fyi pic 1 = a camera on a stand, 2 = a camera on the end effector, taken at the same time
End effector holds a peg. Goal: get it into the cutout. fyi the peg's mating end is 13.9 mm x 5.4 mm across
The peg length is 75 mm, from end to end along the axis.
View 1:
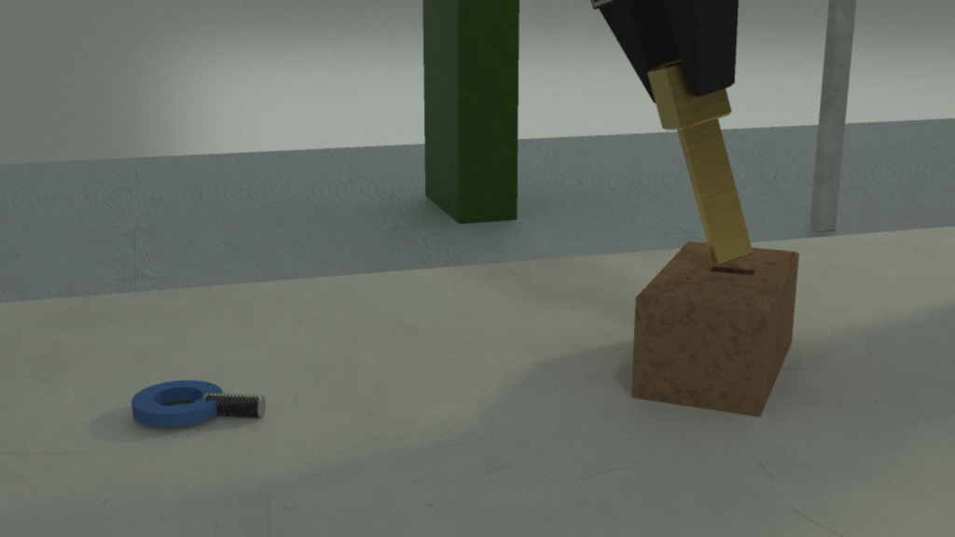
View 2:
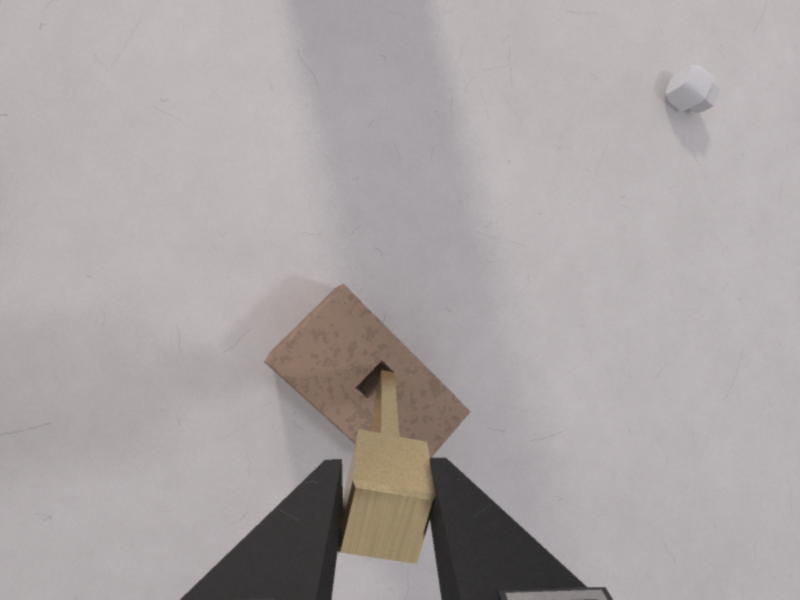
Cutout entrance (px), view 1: [732, 270]
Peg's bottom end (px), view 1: [733, 258]
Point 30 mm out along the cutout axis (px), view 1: [737, 191]
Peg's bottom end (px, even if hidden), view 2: [384, 386]
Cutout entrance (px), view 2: [375, 379]
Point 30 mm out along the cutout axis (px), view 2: [391, 395]
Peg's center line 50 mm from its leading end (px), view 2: [385, 460]
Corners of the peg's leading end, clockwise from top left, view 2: [382, 371], [393, 373], [386, 401], [375, 399]
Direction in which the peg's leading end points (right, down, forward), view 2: [-0.05, -0.23, 0.97]
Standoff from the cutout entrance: 5 mm
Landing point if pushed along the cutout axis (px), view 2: [381, 384]
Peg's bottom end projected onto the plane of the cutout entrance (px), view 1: [732, 273]
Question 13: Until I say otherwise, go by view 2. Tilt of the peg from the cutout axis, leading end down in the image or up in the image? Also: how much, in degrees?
Up, 13°
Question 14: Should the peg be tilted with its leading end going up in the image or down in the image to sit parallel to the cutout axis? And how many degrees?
Down, 13°
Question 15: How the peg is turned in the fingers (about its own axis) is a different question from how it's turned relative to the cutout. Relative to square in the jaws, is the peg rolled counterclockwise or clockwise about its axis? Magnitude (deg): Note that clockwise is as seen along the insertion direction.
Clockwise, 12°
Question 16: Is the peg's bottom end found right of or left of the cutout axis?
Right
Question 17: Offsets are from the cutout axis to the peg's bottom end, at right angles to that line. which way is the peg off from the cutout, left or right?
right
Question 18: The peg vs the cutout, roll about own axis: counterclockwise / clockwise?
Counterclockwise
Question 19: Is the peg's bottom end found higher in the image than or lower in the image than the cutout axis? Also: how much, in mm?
Lower, 2 mm
